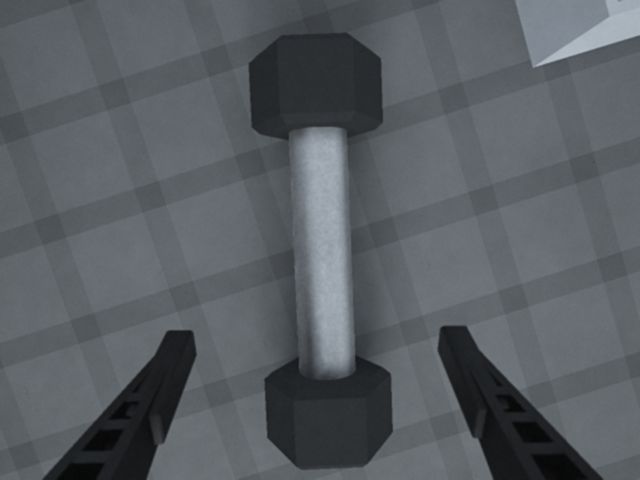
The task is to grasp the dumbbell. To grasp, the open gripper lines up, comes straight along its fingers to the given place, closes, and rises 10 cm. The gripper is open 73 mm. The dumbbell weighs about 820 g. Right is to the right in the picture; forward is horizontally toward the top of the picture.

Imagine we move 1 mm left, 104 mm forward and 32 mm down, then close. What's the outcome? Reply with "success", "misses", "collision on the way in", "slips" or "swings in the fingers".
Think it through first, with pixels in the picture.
Open fingertips: [212, 28] and [417, 26]
Their height above the table: 47 mm
Way in: clear.
The fingers overlap it by 2 mm from their tips.
They meet a corner or a slope.
That's too steep for friction to hold.
Answer: slips

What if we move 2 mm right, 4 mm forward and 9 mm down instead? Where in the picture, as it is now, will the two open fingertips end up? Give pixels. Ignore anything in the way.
[210, 322] and [437, 318]

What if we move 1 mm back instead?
[195, 345] and [438, 341]

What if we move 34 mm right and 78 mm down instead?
[311, 294] and [464, 292]

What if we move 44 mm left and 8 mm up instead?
[30, 351] and [289, 347]
